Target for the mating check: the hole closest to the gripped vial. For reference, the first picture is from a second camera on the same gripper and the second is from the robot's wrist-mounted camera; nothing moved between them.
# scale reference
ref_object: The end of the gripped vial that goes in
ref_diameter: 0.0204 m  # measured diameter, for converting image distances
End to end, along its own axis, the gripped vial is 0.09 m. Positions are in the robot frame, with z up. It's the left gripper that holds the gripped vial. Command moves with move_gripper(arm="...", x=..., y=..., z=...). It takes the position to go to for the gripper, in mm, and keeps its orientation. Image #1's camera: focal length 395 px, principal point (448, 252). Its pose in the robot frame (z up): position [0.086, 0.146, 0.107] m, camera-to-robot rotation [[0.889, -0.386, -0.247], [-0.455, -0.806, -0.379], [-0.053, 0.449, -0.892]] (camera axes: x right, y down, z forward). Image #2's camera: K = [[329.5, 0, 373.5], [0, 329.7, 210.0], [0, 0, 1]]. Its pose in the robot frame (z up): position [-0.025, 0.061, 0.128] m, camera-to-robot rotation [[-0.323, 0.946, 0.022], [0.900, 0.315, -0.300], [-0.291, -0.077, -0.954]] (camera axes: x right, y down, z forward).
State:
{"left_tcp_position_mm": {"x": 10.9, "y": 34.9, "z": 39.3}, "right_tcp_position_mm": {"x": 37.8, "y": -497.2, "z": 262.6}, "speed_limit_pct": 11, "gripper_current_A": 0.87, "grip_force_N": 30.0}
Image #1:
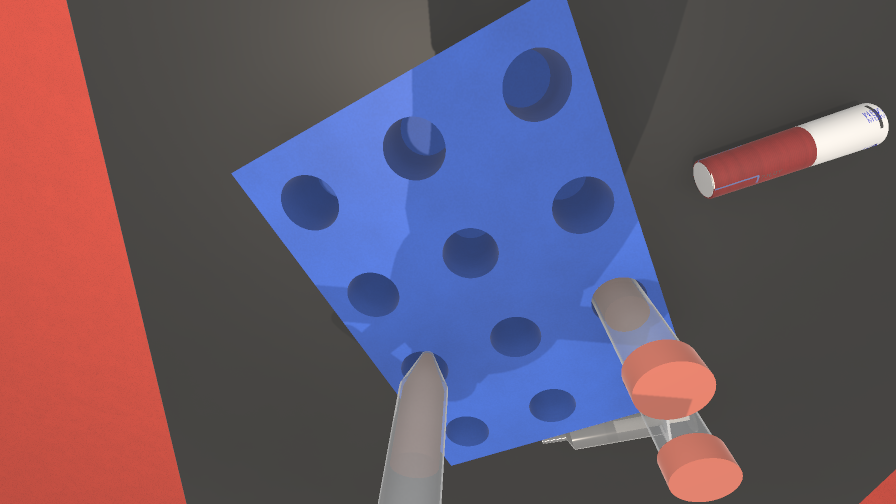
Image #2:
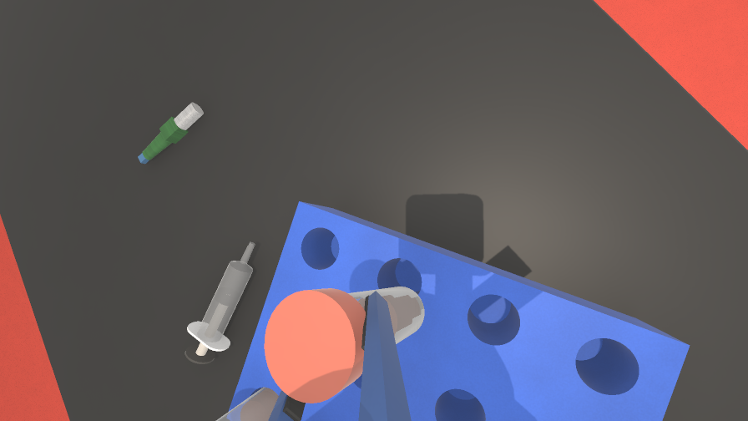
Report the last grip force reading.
30.0 N

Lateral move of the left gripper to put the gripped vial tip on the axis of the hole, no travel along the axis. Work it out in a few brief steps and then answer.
Now at {"x": 10.9, "y": 34.9, "z": 39.3}
Move by {"x": -8.1, "y": -10.9, "z": 0.0}
x: 10.9 - 8.1 = 2.8
y: 34.9 - 10.9 = 24.0
z: 39.3 + 0.0 = 39.3
Answer: move_gripper(arm="left", x=2.8, y=24.0, z=39.3)
